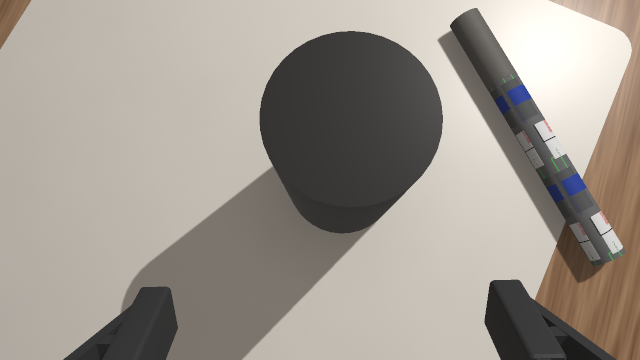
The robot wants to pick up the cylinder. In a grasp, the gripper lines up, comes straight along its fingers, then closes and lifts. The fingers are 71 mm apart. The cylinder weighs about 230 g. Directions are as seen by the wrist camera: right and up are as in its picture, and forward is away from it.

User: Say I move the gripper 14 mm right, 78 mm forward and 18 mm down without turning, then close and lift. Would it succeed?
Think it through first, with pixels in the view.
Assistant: Open fingertips: (270, 301) and (453, 298)
Their height above the table: 53 mm
Way in: clear.
Between the pads: nothing. They close 32 mm to the side of it.
Answer: No.
